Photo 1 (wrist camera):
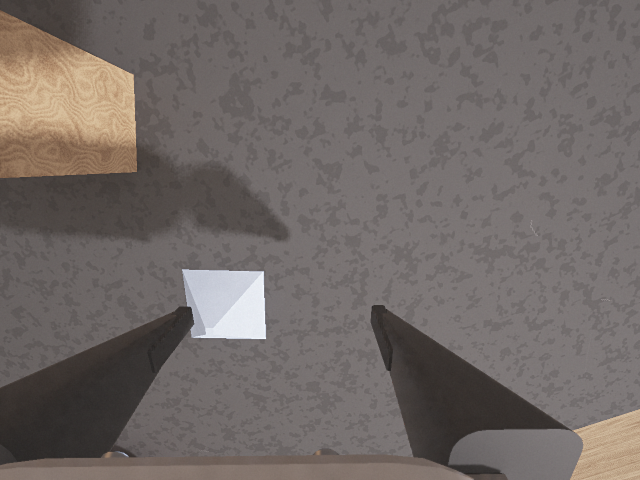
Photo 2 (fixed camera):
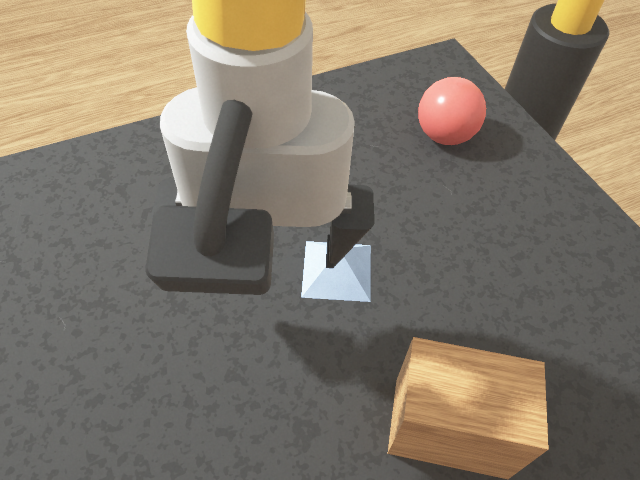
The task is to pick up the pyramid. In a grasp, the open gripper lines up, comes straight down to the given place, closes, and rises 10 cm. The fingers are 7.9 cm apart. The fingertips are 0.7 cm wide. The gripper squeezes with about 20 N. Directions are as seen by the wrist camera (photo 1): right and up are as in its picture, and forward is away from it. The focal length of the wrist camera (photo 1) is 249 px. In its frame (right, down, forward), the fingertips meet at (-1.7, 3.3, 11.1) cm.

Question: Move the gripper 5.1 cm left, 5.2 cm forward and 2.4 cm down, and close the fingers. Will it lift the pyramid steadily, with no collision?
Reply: No

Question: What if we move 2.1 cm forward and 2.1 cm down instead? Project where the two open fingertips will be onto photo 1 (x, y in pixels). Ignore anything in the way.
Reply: (213, 342) and (362, 341)

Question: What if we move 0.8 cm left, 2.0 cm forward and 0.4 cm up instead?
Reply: (197, 296) and (347, 295)

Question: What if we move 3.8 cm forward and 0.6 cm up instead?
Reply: (226, 285) and (357, 284)

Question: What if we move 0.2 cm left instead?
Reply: (189, 315) and (367, 314)

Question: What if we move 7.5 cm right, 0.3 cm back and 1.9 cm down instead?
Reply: (363, 360) and (543, 358)

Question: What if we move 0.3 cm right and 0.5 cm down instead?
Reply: (201, 325) and (378, 324)

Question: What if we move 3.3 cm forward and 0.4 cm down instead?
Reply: (222, 304) and (359, 303)

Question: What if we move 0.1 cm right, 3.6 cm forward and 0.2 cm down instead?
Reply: (226, 300) and (360, 299)
